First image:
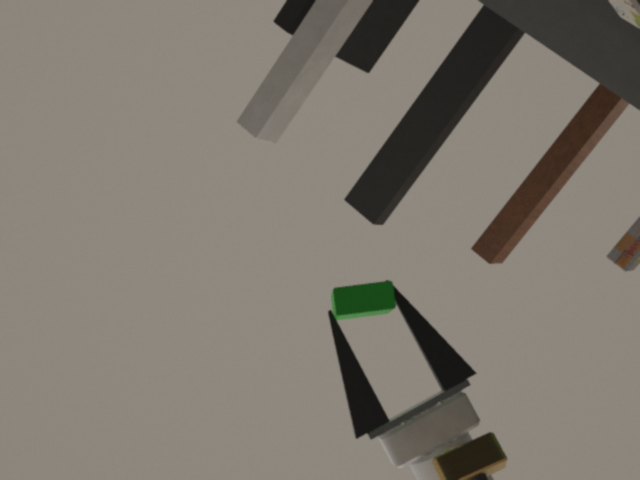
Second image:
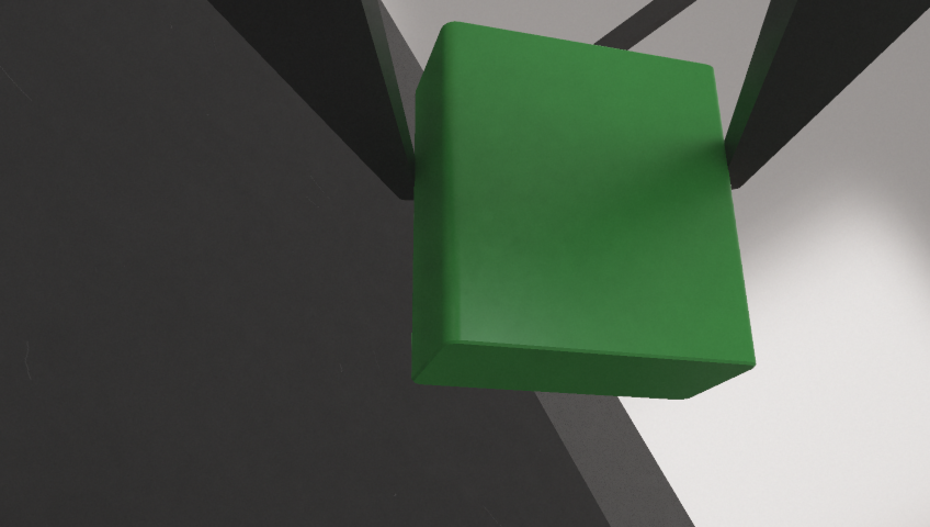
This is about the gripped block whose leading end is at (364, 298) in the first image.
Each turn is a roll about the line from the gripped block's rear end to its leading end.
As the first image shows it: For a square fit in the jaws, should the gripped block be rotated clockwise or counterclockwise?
counterclockwise
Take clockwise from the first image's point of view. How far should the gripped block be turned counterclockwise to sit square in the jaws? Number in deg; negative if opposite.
20
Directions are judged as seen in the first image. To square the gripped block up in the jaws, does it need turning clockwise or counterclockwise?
counterclockwise
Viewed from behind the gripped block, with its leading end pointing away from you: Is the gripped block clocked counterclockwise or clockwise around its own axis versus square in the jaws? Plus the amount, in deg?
counterclockwise, 20 deg
